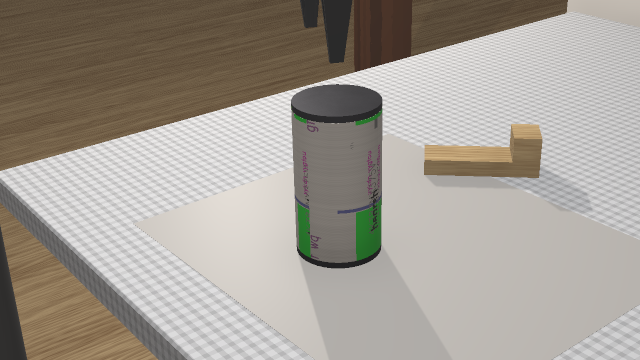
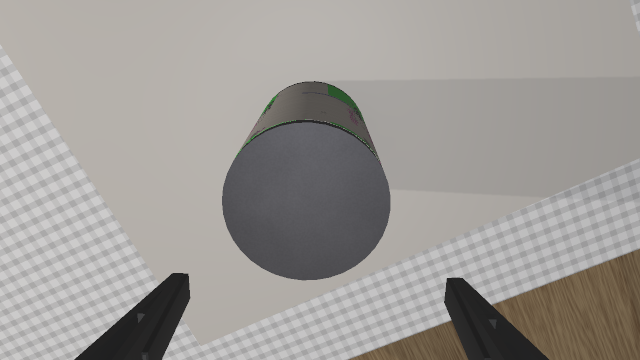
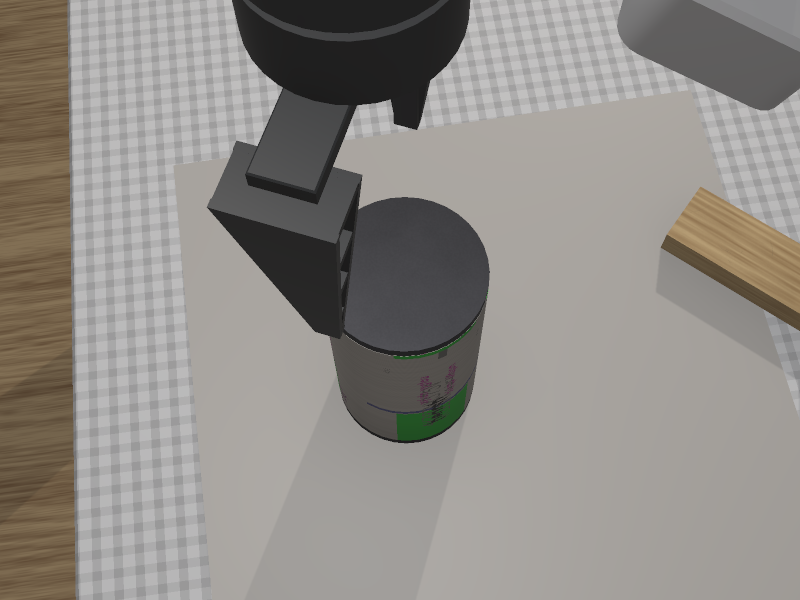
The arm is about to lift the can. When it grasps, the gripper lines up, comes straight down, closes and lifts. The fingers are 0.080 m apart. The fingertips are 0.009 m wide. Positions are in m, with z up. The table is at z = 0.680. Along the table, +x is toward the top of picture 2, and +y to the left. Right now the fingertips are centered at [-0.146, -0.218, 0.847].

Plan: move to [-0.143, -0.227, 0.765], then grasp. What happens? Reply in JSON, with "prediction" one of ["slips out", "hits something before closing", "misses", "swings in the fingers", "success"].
{"prediction": "hits something before closing"}
